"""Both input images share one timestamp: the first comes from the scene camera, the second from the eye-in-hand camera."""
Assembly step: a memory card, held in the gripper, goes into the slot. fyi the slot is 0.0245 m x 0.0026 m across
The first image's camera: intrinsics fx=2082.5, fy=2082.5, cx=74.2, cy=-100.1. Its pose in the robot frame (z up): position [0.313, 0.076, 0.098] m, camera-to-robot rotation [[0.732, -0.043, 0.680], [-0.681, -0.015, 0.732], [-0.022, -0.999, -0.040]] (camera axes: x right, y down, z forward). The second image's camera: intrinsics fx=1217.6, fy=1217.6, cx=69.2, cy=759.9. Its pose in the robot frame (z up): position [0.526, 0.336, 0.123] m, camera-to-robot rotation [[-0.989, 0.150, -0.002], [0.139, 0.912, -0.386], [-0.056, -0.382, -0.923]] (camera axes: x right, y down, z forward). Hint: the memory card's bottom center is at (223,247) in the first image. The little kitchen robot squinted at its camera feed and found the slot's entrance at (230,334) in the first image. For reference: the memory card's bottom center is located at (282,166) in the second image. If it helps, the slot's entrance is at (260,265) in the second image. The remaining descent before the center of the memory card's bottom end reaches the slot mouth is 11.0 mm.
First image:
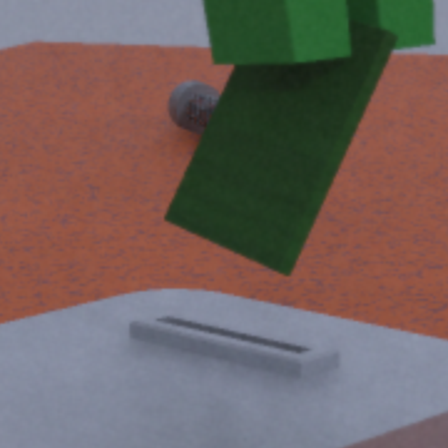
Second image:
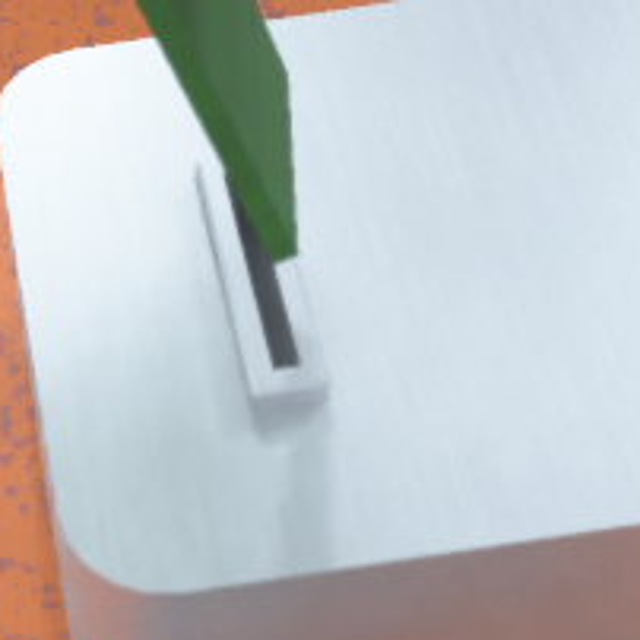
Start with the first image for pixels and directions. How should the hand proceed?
Swing the memory card's tail end 26° left and 13° to the near side, pivoting on its bottom. Roll it 9° counterclockwise, as seen from its tail end. Move the memory card 1 mm right and 1 mm to the far side. Then slide it straight in.
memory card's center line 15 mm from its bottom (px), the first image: (274,137)
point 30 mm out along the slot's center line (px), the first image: (226,94)
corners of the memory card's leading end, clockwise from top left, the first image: (162,219), (277,272), (289,277), (174,225)
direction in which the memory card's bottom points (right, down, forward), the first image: [-0.43, 0.89, -0.13]
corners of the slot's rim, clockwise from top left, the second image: (222,172), (248,168), (301,365), (273,370)
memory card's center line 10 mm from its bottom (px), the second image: (234,66)
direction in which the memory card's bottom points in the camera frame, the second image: [0.51, 0.43, 0.74]
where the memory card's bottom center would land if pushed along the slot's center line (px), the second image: (270,263)
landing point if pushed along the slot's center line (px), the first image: (225,335)

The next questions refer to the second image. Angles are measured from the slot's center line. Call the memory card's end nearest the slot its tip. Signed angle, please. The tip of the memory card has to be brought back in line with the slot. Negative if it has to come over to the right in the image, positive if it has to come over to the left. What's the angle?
29°
